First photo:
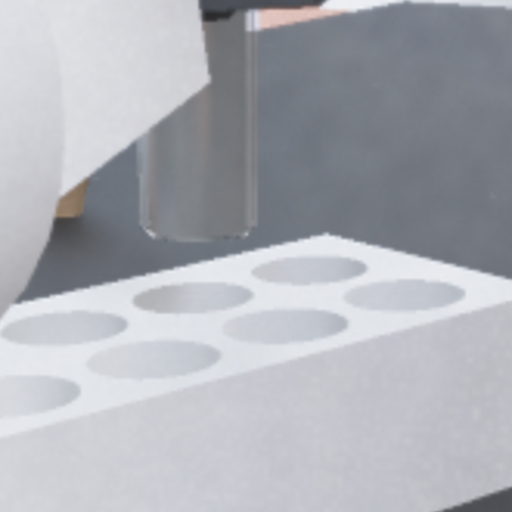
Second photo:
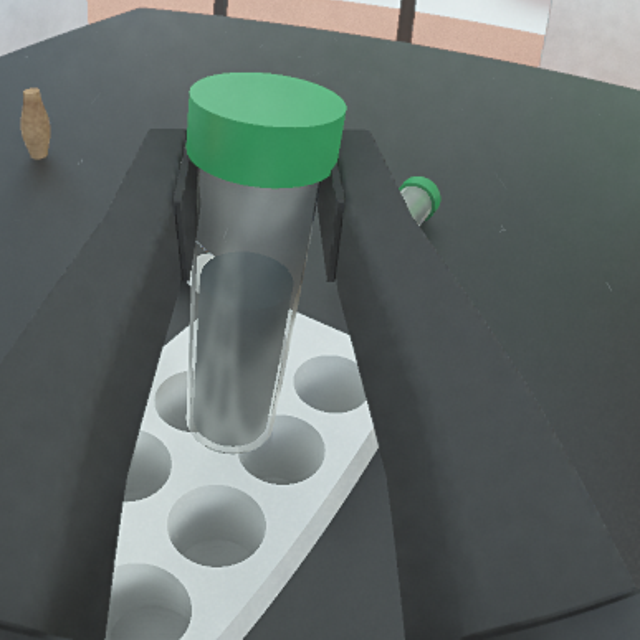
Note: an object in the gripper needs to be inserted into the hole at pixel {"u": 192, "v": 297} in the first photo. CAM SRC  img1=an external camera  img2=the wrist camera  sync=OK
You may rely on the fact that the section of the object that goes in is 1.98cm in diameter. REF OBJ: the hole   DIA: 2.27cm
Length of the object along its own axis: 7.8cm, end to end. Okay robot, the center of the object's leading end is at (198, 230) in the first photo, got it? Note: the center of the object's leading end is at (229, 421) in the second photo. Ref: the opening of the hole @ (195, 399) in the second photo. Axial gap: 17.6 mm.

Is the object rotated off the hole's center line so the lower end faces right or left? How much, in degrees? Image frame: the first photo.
3 degrees left

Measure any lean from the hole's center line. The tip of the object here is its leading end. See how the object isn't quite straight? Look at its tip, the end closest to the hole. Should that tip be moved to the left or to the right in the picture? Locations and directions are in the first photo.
Right

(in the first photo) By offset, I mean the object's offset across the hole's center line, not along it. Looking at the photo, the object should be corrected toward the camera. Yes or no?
No

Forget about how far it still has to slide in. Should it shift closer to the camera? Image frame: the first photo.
No

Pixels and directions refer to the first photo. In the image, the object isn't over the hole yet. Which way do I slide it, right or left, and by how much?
Left, 2 mm

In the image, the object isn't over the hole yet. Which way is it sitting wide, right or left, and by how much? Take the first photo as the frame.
Right, 2 mm
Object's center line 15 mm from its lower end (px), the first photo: (196, 142)
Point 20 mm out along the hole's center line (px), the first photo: (184, 189)
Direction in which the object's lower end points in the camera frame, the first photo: [-0.03, 0.92, 0.39]
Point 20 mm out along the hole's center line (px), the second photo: (193, 351)
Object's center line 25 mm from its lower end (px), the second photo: (238, 347)
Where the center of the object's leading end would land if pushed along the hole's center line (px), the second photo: (228, 461)
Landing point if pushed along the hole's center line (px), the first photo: (205, 329)

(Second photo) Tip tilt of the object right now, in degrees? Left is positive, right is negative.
+3°

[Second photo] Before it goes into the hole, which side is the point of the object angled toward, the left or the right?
It's angled toward the left.
